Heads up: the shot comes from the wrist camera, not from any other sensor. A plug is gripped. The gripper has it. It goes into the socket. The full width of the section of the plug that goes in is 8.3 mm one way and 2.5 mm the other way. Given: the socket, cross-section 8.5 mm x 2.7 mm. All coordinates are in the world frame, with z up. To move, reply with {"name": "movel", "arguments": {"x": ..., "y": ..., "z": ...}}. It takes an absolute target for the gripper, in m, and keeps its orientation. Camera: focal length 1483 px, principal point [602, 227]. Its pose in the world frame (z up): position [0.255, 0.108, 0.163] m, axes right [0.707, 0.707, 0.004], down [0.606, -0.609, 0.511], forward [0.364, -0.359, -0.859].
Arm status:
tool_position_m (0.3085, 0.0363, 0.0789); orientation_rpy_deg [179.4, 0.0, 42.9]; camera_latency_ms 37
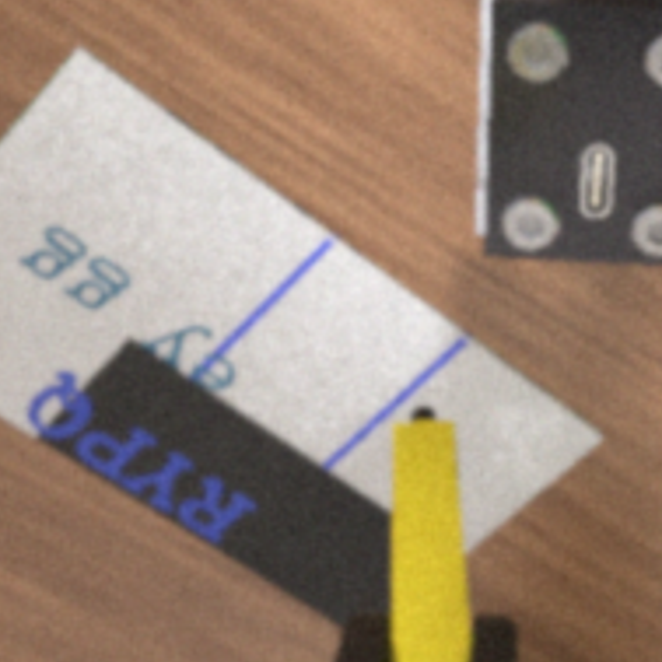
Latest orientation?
[179.4, 0.0, 42.9]
